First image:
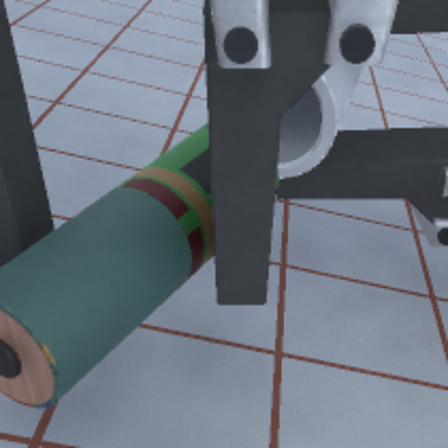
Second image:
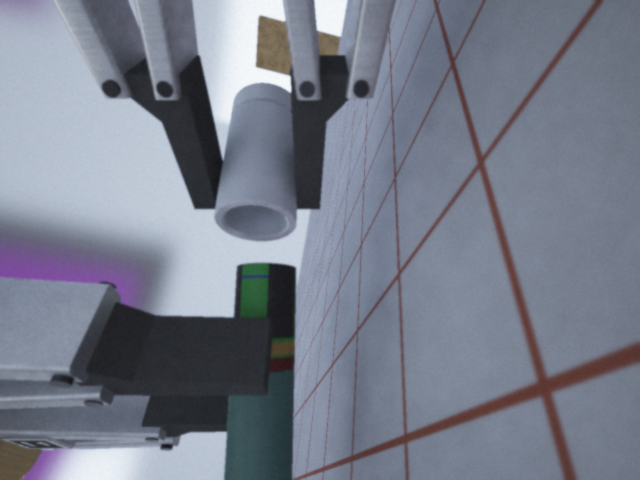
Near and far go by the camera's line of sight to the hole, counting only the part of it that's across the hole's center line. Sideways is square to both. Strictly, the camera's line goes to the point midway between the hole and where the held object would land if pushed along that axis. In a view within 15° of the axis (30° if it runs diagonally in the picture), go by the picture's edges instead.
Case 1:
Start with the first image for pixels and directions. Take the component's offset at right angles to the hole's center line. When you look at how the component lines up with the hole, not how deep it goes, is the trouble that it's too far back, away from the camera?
Yes
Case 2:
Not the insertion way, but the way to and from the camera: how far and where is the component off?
5.9 mm too far from the camera
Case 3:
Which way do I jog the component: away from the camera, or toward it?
toward
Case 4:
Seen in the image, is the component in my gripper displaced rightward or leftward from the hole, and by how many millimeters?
Leftward, 1.3 mm
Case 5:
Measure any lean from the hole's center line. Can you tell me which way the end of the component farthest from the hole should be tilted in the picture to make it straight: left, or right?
Right
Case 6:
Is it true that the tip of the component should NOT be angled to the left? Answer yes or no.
no
